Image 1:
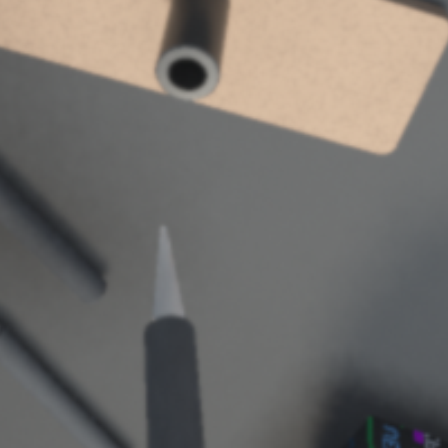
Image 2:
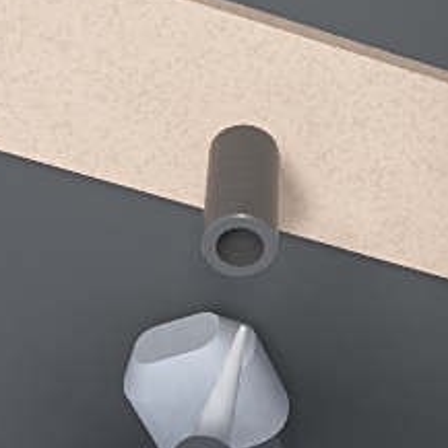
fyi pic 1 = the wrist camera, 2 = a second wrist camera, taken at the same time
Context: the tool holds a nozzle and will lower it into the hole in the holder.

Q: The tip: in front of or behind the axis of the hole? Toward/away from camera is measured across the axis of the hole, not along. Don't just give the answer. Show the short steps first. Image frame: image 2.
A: Image 2: tip at x=243, y=328, hole at x=239, y=247
Image 1: tip at x=163, y=228, hole at x=187, y=74
Let g be the gap along the axis, d the offset away from image 2's camera, and s the offset to the right in image 2
s ≈ 0.9 mm
In image 2 it looks 10.6 mm out along the axis: 0.59 g + 0.81 d = 10.6
In image 1 it looks 25.6 mm out along the axis: 0.56 g - 0.82 d + 0.15 s = 25.6
Solving: g = 31.3 mm, d = -9.7 mm
So: in front

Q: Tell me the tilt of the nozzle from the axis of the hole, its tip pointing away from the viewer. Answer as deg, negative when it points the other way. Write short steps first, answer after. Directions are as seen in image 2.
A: Tip at x=243, y=328
20 mm back along its center line: x=212, y=436
If it were straight, that would be at x=239, y=436
The difference has a component of 1.9 px away from the viewer
At about 6.07 px/mm, that's 1.9 / 6.07 = 0.3 mm
Its rear end leans asin(0.3 / 20) = 1° that way, so its tip points toward the viewer
So: -1

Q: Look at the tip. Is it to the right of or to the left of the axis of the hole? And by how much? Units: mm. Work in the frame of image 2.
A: right, 0.9 mm

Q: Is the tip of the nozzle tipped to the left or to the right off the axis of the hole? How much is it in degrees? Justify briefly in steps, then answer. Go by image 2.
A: Tip at x=243, y=328
20 mm back along its center line: x=212, y=436
If it were straight, that would be at x=239, y=436
The difference has a component of 26.8 px to the left
At about 8.49 px/mm, that's 26.8 / 8.49 = 3.2 mm
Its rear end leans asin(3.2 / 20) = 9° that way, so its tip points to the right
So: right, 9 degrees
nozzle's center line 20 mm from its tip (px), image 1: x=168, y=314
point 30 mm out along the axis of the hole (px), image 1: x=167, y=177
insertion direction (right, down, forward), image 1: [-0.01, -0.63, 0.78]
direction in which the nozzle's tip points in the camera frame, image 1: [-0.16, -0.61, 0.77]
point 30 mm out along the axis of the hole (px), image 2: x=233, y=377
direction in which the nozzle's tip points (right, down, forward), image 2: [0.15, -0.61, 0.78]
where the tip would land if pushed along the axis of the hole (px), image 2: x=248, y=194
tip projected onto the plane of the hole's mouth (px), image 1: x=183, y=118

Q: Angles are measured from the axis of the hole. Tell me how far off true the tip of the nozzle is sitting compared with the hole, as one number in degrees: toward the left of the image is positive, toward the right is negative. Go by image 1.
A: 9°

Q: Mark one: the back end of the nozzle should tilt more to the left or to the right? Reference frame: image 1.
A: left
